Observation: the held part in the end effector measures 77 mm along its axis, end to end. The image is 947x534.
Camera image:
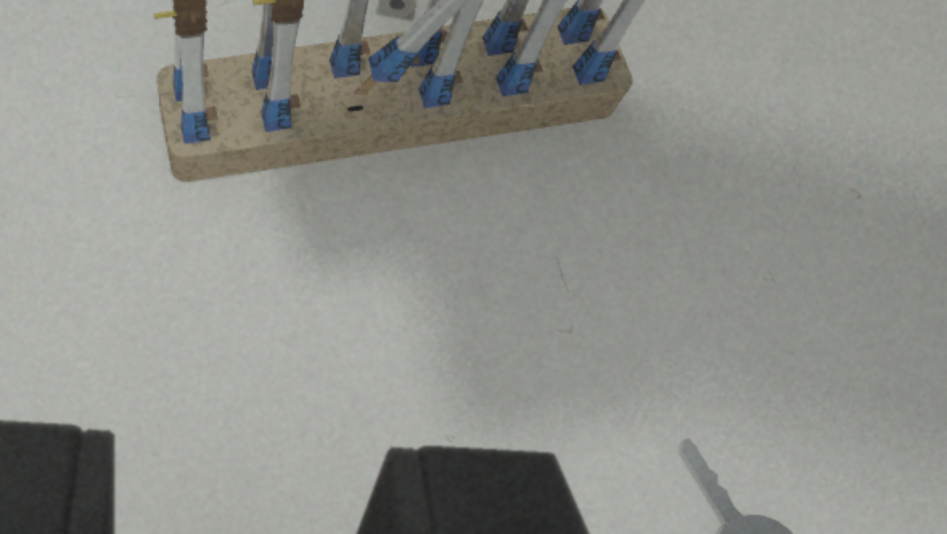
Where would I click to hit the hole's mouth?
(355, 108)
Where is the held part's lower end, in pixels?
(359, 93)
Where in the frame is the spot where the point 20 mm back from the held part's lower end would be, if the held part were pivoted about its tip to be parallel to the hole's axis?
(369, 52)
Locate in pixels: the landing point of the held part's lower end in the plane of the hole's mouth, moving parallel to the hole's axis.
(355, 108)
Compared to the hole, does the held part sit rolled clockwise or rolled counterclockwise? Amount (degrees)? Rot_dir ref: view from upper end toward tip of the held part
Hard to tell from this view: somewhere between 30° clockwise and 4° counterclockwise. A closer look or another angle would help.
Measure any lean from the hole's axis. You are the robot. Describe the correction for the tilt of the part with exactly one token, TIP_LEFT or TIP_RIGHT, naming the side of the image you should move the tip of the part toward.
TIP_RIGHT
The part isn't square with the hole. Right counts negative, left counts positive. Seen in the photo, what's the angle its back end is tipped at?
-21°
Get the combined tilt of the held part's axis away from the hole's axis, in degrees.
21
